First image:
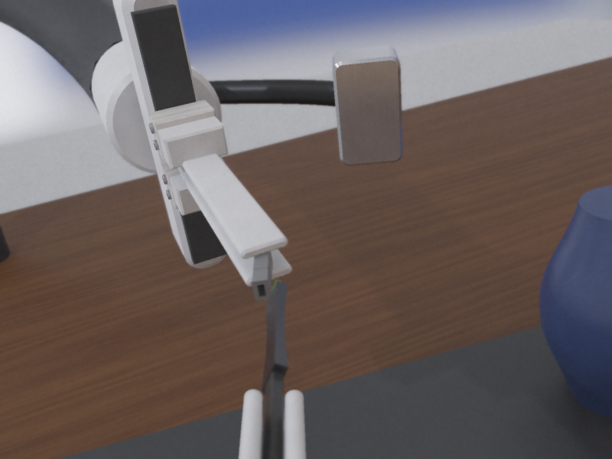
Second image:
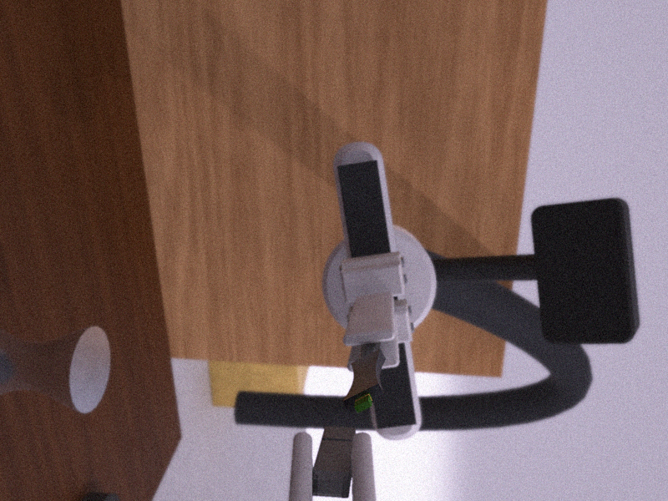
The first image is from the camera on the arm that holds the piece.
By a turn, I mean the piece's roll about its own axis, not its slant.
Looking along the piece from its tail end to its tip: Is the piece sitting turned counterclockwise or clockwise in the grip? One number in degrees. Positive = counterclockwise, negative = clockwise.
-19
